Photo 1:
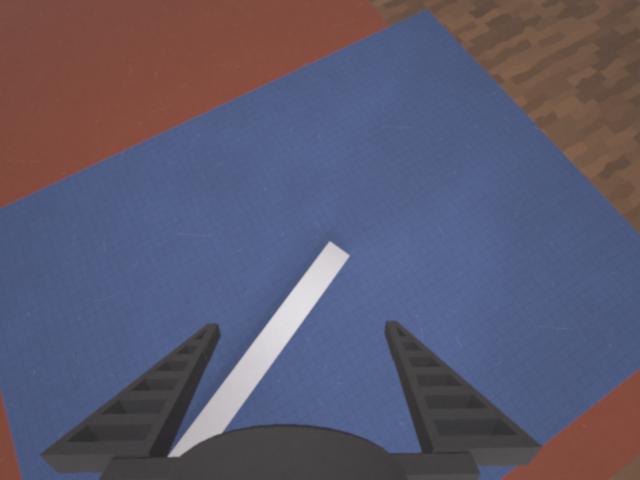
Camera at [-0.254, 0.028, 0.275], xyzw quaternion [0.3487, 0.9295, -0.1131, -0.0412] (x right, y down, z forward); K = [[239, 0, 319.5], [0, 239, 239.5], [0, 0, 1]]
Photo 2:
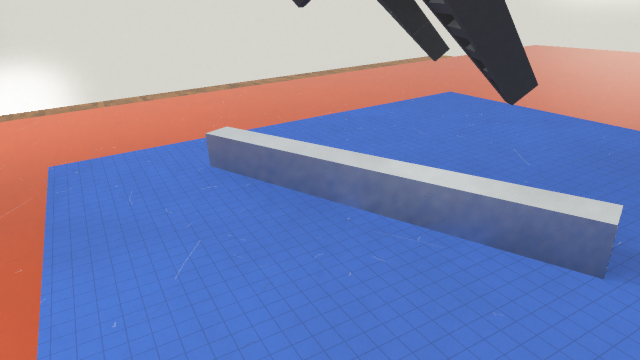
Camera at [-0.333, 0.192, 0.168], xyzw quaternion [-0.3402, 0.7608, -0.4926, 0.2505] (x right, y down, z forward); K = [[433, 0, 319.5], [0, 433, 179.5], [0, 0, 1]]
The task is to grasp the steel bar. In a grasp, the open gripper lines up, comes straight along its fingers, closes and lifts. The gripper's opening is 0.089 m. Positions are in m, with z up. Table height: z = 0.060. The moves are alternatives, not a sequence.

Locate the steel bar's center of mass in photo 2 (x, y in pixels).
[359, 180]

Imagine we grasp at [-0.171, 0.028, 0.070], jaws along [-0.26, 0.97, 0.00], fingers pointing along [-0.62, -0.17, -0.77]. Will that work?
Yes

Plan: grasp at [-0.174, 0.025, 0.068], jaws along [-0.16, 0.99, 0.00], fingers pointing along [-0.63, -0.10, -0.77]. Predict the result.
It's held firmly, and lifts cleanly.

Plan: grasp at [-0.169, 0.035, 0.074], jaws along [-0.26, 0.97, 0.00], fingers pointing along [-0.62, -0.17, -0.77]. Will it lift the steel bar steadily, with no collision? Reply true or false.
true
